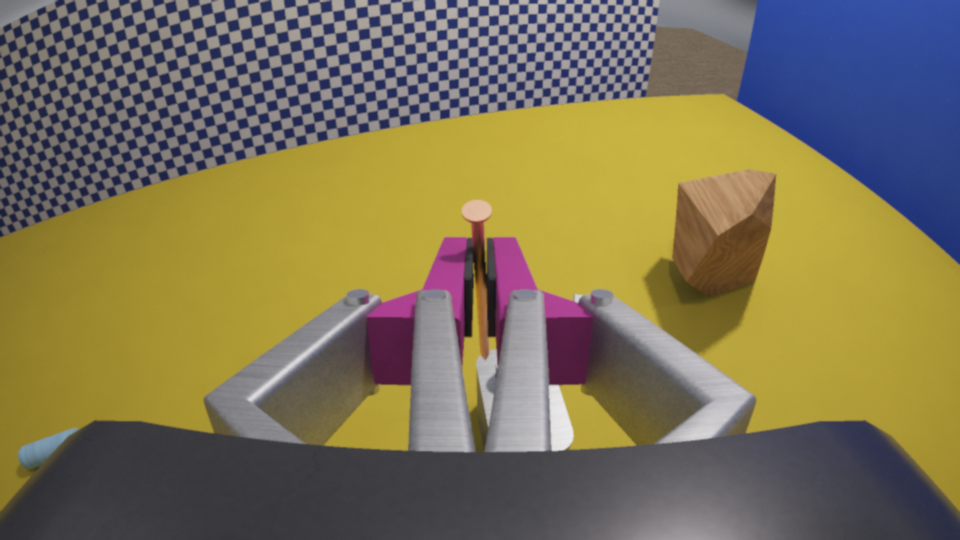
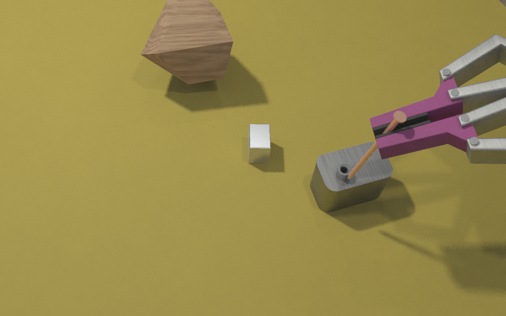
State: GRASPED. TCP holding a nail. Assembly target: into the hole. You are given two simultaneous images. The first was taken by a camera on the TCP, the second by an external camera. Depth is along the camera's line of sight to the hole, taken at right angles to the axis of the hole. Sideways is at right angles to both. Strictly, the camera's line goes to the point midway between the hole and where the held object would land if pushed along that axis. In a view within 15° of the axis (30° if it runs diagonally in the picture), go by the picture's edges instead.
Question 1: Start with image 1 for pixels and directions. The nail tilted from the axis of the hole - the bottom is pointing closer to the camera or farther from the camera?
Farther
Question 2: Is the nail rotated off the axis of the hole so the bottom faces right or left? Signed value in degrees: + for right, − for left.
1
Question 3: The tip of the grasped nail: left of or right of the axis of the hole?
Left
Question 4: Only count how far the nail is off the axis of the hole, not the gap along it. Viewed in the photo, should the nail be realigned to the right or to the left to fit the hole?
Right
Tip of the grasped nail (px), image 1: (485, 360)
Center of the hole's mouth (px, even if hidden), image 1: (507, 364)
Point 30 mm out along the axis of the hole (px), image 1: (511, 310)
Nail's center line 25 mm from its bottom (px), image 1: (483, 325)
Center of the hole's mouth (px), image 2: (344, 169)
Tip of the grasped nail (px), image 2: (347, 178)
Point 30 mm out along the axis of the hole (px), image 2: (353, 147)
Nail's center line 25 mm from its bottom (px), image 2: (362, 161)
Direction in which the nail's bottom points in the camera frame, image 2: [-0.23, 0.47, 0.85]
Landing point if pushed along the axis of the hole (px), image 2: (347, 180)
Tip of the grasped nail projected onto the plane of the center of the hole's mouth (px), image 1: (485, 363)
